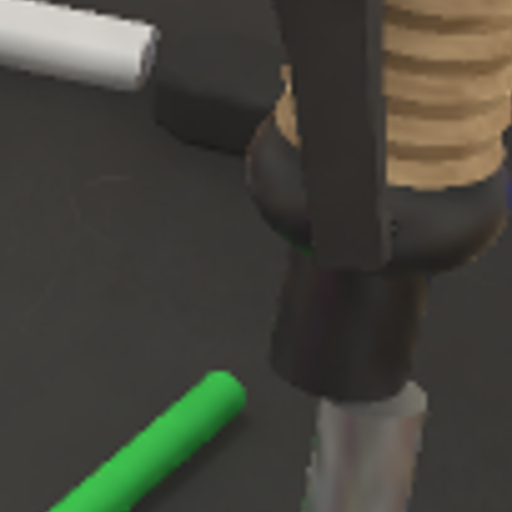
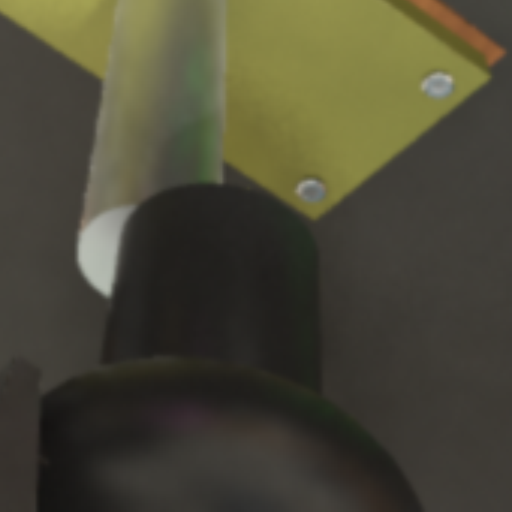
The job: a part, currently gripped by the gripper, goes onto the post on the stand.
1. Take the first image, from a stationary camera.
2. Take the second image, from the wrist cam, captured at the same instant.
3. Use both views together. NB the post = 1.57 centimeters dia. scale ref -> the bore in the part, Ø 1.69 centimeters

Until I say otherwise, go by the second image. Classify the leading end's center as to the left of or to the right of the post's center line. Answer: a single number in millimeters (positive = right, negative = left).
7
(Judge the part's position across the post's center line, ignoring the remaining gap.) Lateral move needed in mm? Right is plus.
-7 mm
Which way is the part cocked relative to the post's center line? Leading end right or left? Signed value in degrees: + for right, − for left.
2
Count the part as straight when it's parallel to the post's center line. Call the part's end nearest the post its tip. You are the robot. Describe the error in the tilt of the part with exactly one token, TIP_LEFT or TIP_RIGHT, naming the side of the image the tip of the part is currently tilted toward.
TIP_RIGHT
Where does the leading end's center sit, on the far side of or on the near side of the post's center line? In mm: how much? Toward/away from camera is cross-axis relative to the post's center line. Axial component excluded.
Near side, 2 mm
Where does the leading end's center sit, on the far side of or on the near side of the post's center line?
Near side
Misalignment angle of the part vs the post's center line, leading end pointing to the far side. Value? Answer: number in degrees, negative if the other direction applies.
-2
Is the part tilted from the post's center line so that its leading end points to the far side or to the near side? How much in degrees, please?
Near side, 2°
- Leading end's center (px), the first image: [337, 367]
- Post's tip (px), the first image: [374, 393]
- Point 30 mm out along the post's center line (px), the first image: [404, 214]
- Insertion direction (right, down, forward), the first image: [-0.11, 0.85, 0.52]
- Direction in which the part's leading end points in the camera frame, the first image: [-0.16, 0.84, 0.52]
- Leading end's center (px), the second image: [218, 253]
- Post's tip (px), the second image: [148, 258]
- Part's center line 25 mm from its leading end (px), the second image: [202, 480]
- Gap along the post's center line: 1 mm
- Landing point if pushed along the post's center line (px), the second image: [218, 248]
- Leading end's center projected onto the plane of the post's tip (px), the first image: [336, 371]
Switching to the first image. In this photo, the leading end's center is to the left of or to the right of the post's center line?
Left
